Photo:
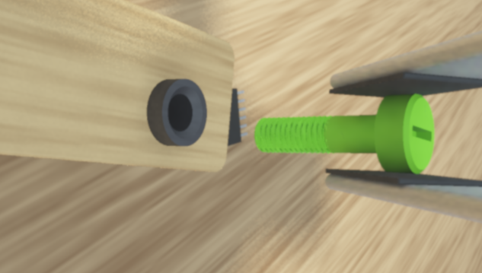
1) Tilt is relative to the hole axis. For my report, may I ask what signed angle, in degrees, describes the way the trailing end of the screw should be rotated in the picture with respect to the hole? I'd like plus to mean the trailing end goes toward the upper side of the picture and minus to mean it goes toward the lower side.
-2°

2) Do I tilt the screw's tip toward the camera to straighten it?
Yes.

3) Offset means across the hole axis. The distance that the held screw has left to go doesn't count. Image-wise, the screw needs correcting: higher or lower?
Higher
